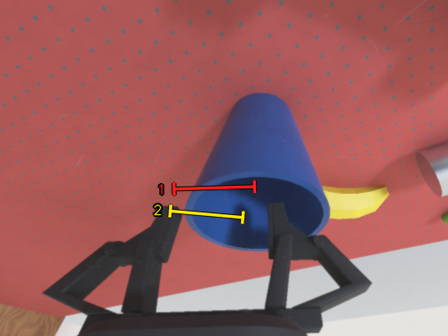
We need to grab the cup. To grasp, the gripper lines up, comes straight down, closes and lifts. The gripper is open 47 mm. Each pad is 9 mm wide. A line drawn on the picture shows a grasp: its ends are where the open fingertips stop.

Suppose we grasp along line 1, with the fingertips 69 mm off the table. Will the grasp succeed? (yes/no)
yes
